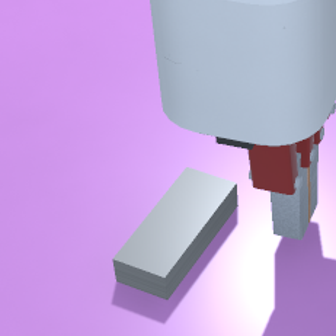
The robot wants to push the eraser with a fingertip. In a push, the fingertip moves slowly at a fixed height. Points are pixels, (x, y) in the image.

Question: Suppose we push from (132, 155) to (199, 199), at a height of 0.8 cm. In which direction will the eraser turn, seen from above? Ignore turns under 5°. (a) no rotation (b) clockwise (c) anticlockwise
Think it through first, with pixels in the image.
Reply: In the image, it goes mostly right.
The center of mass is at (177, 231).
The push's line passes above the center of mass.
Pushing right, above the center of mass, turns it clockwise.
Answer: b
